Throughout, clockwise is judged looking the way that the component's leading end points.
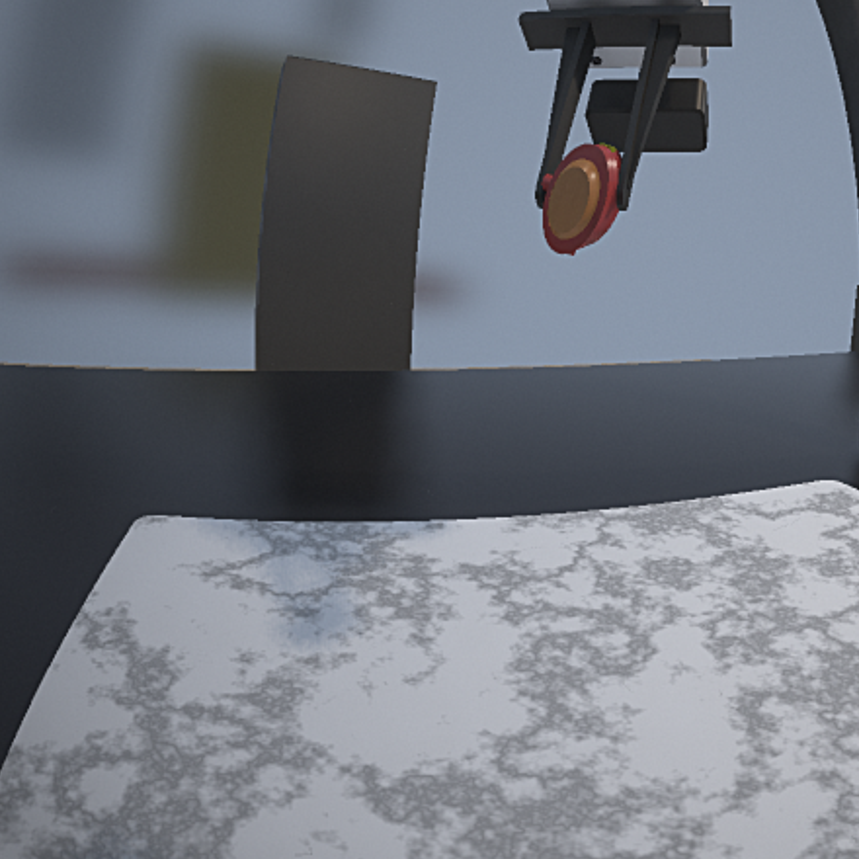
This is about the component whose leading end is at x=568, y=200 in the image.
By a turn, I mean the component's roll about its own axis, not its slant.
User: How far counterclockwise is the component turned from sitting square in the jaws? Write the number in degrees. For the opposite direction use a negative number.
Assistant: +18
